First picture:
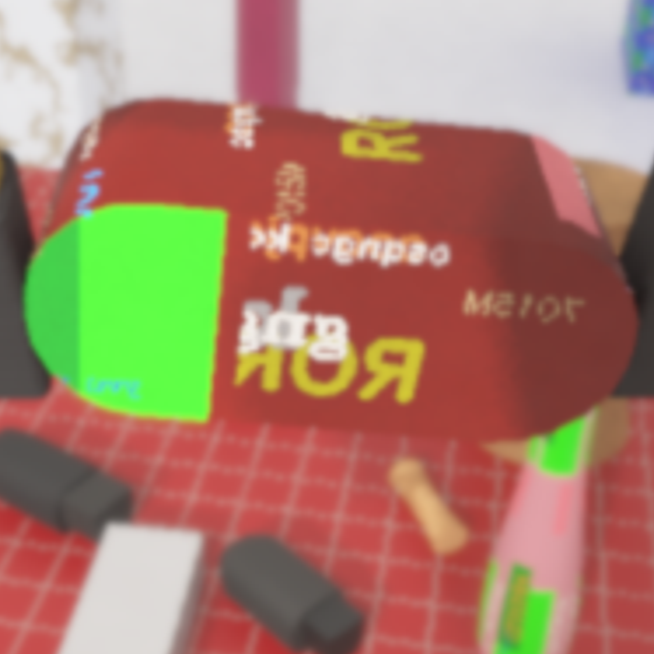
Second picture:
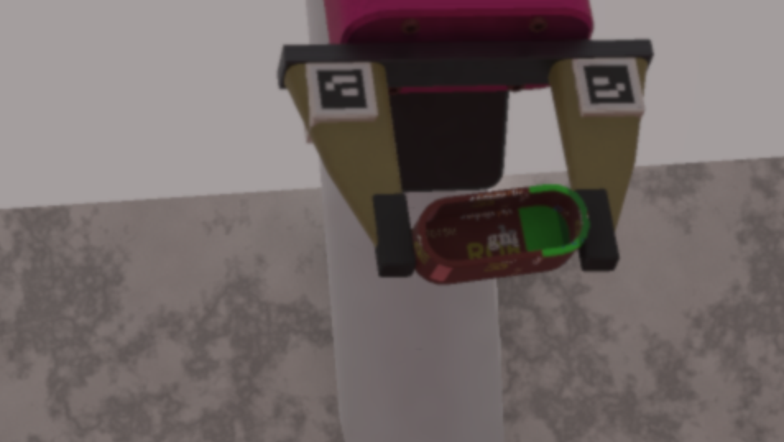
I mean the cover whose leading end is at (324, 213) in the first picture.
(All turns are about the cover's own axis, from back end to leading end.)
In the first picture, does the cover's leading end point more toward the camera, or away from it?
Away
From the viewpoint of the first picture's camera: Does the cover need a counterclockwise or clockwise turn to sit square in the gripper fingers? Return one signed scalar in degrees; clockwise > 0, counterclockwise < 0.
-6
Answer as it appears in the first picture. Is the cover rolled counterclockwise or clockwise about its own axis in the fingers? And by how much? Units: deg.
Clockwise, 6°
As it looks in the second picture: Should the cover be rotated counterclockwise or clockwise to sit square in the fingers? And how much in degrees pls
Clockwise, 6°
